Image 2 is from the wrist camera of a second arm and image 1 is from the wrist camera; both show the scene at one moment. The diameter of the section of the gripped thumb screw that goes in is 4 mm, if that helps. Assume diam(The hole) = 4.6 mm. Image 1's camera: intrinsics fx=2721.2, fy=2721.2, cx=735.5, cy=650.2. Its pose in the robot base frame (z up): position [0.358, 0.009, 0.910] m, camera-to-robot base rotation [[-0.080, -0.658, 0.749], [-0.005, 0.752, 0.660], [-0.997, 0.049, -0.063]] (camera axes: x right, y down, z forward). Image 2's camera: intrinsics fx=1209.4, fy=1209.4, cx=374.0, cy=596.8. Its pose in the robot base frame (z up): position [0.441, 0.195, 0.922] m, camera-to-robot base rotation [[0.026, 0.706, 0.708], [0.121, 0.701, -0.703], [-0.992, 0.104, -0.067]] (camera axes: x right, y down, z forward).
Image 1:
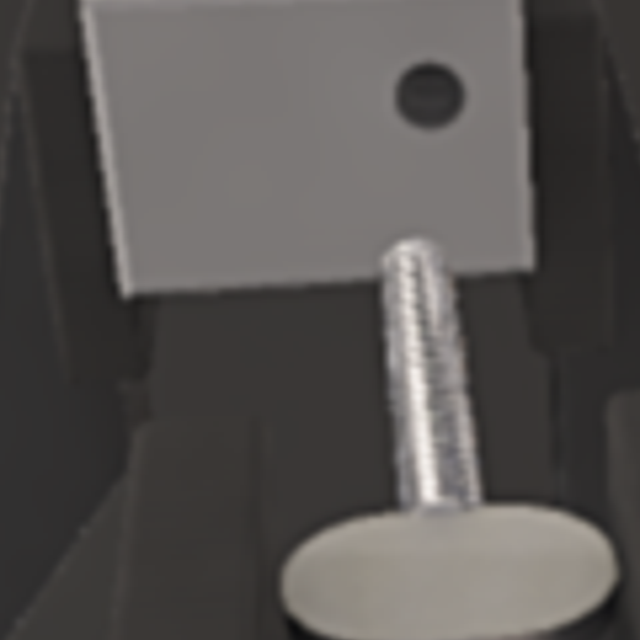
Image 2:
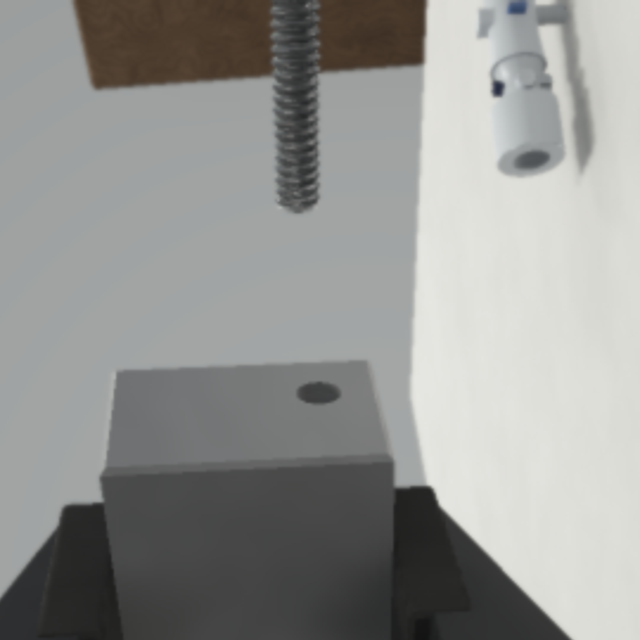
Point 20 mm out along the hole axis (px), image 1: x=443, y=233
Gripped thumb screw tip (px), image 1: x=416, y=269
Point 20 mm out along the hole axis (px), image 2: x=314, y=191
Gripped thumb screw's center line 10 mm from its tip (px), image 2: x=295, y=85
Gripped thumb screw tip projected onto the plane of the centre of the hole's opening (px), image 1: x=405, y=132
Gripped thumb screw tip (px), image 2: x=297, y=205
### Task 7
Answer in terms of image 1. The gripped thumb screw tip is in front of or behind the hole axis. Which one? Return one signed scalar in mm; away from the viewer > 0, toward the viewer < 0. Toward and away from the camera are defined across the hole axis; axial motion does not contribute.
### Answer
2
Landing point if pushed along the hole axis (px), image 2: x=303, y=404
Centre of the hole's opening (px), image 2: x=318, y=392
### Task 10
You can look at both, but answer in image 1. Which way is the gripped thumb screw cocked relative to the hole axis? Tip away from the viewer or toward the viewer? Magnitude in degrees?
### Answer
1° toward
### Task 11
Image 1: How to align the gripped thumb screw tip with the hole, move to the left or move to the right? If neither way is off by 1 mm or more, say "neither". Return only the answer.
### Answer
Right
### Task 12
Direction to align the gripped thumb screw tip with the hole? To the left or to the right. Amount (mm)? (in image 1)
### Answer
2 mm right
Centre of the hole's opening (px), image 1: x=430, y=96
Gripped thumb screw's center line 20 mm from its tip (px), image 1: x=435, y=447
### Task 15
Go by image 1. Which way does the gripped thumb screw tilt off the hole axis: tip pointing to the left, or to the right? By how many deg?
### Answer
1° left
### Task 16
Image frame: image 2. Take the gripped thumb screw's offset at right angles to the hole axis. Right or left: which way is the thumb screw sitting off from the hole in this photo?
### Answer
left
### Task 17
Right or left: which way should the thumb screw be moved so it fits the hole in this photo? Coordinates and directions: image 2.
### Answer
right
